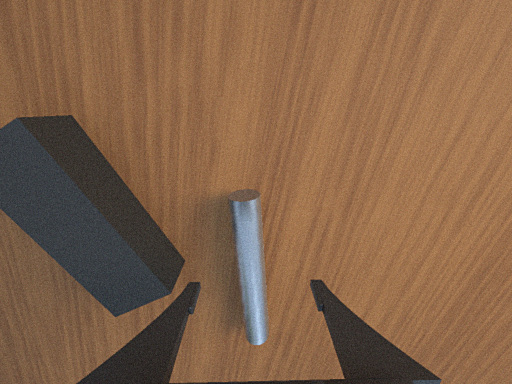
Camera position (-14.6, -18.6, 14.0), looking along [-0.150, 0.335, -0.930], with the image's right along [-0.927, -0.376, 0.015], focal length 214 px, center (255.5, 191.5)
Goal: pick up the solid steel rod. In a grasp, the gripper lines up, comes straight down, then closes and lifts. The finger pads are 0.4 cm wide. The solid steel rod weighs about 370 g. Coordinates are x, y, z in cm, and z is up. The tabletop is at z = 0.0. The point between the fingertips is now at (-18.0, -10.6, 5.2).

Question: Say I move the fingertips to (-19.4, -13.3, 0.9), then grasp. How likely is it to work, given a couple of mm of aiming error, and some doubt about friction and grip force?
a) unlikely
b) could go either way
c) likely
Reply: a

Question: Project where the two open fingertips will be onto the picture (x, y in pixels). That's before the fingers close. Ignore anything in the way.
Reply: (245, 214) and (330, 212)
